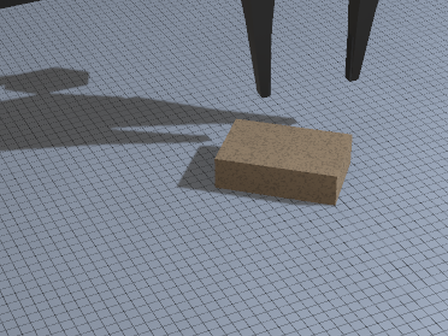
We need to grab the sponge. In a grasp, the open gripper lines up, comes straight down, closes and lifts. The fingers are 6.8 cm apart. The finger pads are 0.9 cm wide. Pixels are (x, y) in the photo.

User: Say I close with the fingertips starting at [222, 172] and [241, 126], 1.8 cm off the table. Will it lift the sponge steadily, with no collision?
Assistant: Yes
